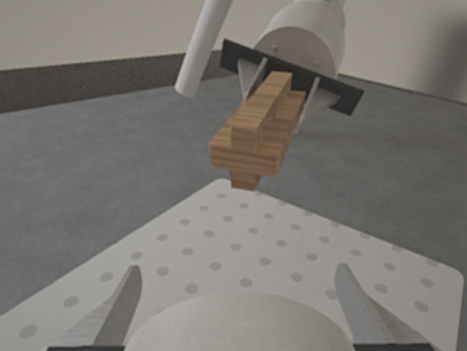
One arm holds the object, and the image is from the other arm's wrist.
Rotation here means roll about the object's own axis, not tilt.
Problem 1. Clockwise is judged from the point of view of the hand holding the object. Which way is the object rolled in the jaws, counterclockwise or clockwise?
Clockwise
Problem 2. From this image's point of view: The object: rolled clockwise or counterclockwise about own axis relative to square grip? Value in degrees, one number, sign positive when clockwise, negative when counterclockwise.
-14.2
